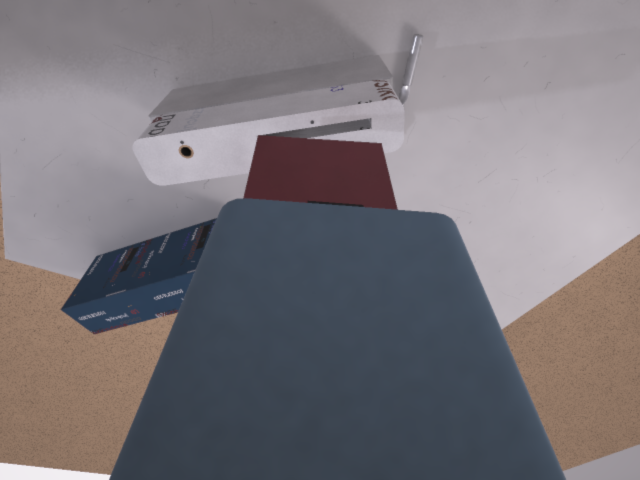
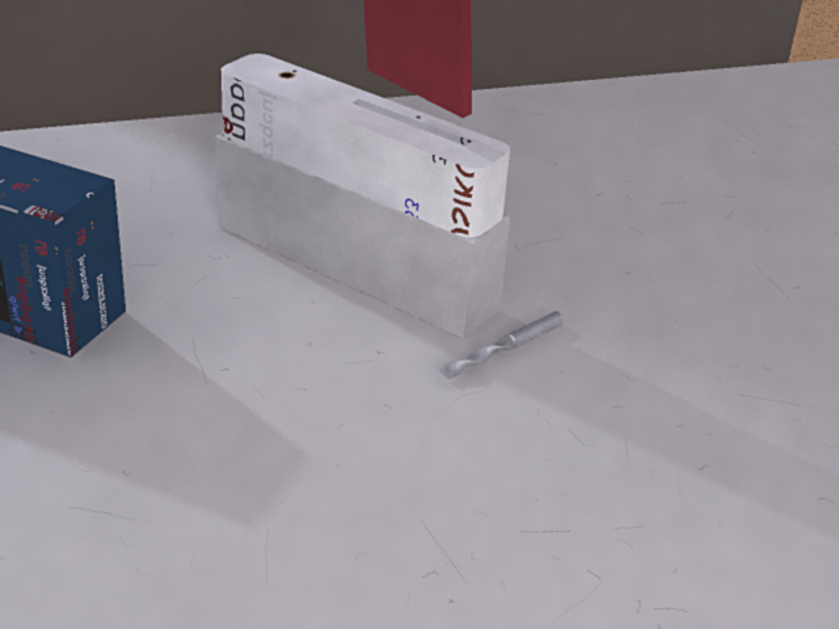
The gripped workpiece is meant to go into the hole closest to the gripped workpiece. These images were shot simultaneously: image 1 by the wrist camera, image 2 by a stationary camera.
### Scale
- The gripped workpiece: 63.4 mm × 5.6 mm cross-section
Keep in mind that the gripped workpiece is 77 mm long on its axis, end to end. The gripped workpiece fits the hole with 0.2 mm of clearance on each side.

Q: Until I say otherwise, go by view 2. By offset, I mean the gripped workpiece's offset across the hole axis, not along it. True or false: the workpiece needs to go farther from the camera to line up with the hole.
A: True
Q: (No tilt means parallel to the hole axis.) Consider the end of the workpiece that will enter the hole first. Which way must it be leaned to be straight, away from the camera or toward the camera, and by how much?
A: Toward the camera, 3°
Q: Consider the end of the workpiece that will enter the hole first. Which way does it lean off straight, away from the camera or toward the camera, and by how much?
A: Away from the camera, 3°
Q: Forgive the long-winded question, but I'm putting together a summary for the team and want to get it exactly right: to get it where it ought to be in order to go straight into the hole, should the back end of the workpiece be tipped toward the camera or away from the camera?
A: Away
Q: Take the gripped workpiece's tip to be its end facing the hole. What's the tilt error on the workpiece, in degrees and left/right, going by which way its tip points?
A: 5° right
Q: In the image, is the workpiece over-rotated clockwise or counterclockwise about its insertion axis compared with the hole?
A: clockwise
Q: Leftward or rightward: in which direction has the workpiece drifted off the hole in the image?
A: Rightward
